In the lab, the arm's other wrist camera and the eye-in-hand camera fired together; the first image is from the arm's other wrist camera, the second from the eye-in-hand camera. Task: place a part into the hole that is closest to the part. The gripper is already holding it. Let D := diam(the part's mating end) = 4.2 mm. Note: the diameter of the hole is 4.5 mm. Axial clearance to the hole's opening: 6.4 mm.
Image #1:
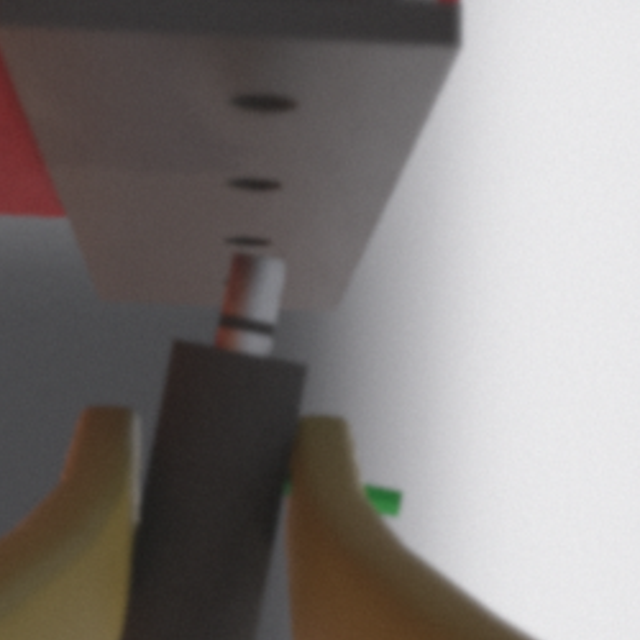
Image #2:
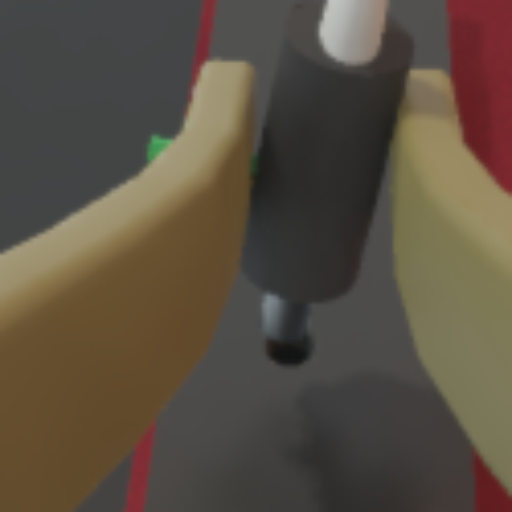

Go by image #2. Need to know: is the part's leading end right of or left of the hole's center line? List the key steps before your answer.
Tip at (282, 326), hole at (290, 345)
Gap along the axis ≈ 6.4 mm
Pushed straight in, it lands at (281, 375)
Its miss has a component of 7.9 px left
Scale that way ≈ 11.07 px/mm
Offset = 7.9 / 11.07 = 0.7 mm
Answer: Left
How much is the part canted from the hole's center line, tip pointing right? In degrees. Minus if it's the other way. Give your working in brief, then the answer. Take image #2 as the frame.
Tip at (282, 326)
30 mm back along its center line: (349, 38)
If it were straight, that would be at (290, 59)
The difference has a component of 58.7 px right
At about 12.74 px/mm, that's 58.7 / 12.74 = 4.6 mm
Its tail end leans asin(4.6 / 30) = 9° that way, so its tip points left
Answer: -9
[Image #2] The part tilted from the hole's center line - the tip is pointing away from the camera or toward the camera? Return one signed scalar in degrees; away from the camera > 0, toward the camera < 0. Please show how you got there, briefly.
If it were straight, the part would be seen about 41° from end-on
It's seen about 48° from end-on
Its tail end leans 48 - 41 = 7° away from the camera, so its tip points toward the camera
Answer: -7
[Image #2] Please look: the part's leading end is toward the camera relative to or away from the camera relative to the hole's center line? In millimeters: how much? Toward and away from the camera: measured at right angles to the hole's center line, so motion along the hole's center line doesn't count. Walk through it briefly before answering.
Image #2: tip at (282, 326), hole at (290, 345)
Image #1: tip at (259, 257), hole at (253, 185)
Let g be the gap along the axis, d the offset away from image #2's camera, and s the offset to the right in image #2
s ≈ -0.7 mm
In image #2 it looks 1.6 mm out along the axis: 0.65 g + 0.76 d = 1.6
In image #1 it looks 5.5 mm out along the axis: 0.98 g + 0.22 d = 5.5
Solving: g = 6.4 mm, d = -3.3 mm
Answer: Toward, 3.3 mm
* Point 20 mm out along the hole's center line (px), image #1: (243, 438)
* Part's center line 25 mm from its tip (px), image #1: (195, 583)
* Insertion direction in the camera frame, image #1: [0.04, -0.97, 0.23]
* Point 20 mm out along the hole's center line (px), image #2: (295, 184)
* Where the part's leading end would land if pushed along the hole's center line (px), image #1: (262, 175)
